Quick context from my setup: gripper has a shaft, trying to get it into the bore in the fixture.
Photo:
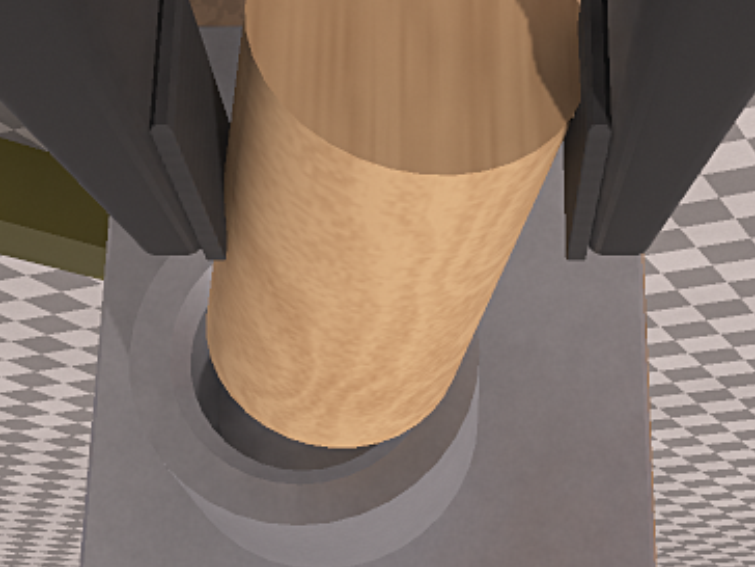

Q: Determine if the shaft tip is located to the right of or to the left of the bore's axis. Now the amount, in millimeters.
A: 3.8 mm right
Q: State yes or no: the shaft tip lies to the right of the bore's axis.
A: yes
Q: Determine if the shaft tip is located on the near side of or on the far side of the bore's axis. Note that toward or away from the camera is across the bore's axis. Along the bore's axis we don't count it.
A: near side
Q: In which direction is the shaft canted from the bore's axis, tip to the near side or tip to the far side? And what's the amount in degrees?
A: 5° to the near side
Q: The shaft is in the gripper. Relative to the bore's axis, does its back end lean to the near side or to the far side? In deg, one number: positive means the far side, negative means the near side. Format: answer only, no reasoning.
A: 5
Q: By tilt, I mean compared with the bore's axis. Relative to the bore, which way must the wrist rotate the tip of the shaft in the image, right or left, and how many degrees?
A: Right, 14 degrees
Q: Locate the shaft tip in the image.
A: [335, 329]
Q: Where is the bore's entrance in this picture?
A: [304, 351]
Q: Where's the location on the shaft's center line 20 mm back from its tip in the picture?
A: [364, 226]
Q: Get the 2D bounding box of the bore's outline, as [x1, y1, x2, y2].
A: [187, 244, 420, 465]
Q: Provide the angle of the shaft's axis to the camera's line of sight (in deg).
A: 28
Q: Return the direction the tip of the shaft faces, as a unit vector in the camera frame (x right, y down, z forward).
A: [-0.21, 0.47, 0.86]
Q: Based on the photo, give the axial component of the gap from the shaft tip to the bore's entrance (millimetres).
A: 16.3
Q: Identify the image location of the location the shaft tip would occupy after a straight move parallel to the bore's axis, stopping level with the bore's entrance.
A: [347, 376]
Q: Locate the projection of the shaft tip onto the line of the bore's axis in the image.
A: [288, 302]
